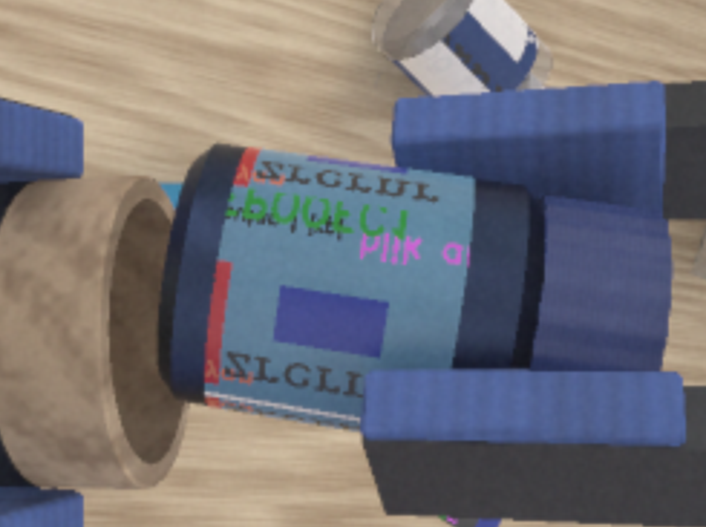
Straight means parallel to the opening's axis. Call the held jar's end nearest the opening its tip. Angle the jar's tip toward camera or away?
away
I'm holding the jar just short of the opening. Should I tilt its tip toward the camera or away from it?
Away from the camera.
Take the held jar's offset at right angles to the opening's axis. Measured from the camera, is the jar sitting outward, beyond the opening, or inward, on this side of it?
Inward
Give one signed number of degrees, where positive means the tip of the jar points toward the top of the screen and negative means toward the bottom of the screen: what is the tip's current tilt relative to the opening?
10
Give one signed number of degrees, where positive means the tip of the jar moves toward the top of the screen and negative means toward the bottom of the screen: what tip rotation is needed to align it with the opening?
-10
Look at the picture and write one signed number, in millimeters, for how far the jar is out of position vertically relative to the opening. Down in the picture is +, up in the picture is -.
-7.0 mm
